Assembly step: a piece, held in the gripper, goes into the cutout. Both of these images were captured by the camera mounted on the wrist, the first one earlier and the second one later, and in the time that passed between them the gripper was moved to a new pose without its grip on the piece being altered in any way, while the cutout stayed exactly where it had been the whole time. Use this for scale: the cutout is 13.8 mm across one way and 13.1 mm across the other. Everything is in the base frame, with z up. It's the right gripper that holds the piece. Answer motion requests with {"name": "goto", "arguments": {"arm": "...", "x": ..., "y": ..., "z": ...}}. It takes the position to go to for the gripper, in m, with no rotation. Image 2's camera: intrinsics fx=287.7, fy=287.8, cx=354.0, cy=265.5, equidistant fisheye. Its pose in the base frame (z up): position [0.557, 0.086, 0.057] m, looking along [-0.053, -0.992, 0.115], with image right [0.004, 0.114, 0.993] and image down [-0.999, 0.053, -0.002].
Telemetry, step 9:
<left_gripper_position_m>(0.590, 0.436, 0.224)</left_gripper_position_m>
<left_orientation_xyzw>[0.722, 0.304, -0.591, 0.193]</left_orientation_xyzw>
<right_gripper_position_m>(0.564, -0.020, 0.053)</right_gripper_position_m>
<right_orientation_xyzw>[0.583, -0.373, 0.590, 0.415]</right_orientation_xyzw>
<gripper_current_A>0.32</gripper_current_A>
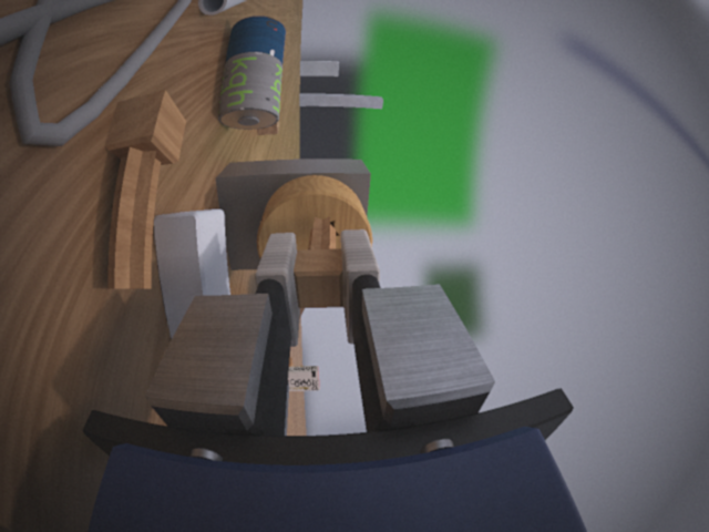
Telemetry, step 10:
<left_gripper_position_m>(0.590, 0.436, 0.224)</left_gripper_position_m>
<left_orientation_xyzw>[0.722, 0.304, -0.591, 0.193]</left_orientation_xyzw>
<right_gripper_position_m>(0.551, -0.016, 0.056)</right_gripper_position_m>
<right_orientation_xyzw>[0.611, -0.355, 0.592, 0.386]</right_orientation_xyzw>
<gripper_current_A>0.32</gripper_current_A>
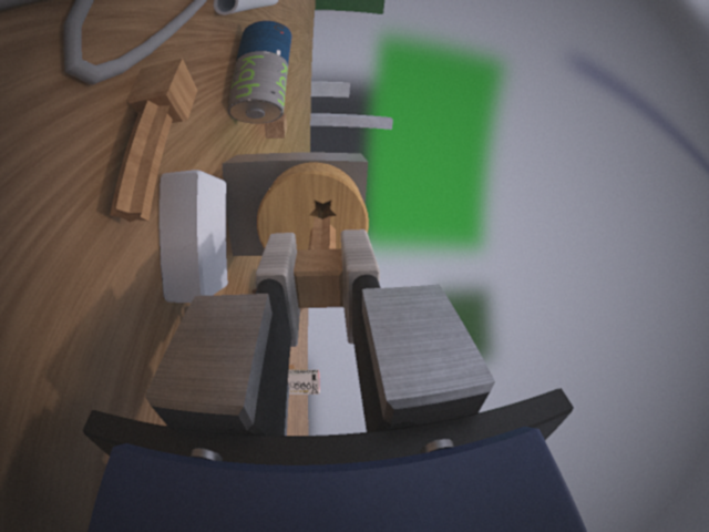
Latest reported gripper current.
0.32 A
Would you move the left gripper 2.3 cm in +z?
{"name": "goto", "arguments": {"arm": "left", "x": 0.590, "y": 0.436, "z": 0.247}}
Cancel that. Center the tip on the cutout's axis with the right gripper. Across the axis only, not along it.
{"name": "goto", "arguments": {"arm": "right", "x": 0.553, "y": -0.015, "z": 0.056}}
